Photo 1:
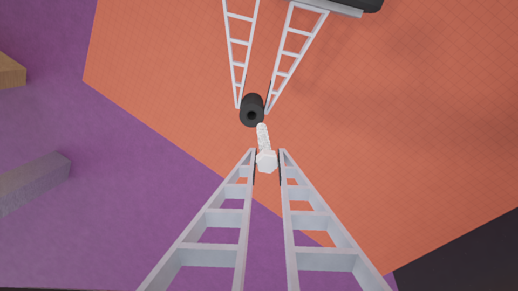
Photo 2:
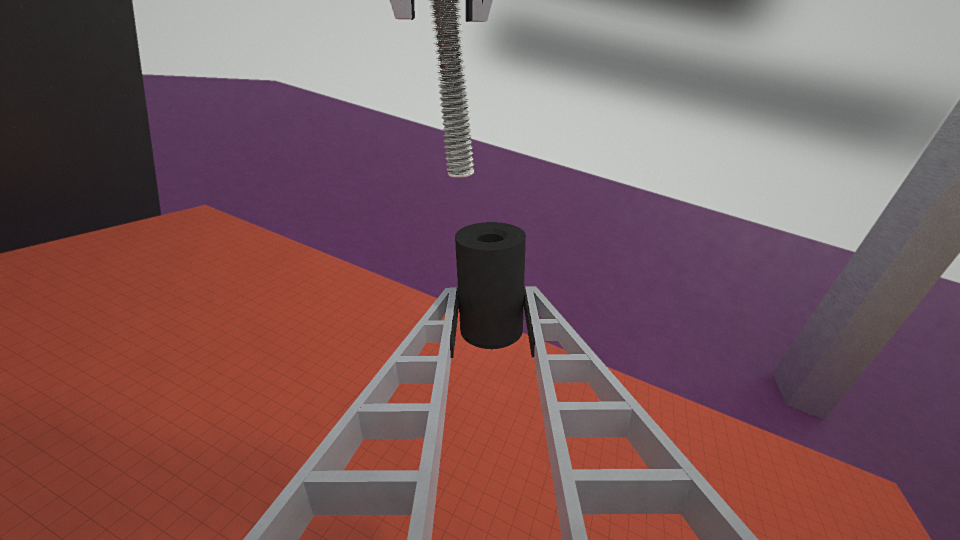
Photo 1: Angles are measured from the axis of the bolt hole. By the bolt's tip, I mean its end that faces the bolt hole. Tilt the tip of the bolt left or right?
Right
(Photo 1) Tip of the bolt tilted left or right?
Left
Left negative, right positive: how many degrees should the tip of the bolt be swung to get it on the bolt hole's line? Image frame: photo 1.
3°
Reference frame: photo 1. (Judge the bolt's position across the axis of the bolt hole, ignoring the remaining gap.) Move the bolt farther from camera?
No
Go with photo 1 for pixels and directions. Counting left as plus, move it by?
8 mm
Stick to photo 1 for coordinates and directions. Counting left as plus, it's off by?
-8 mm
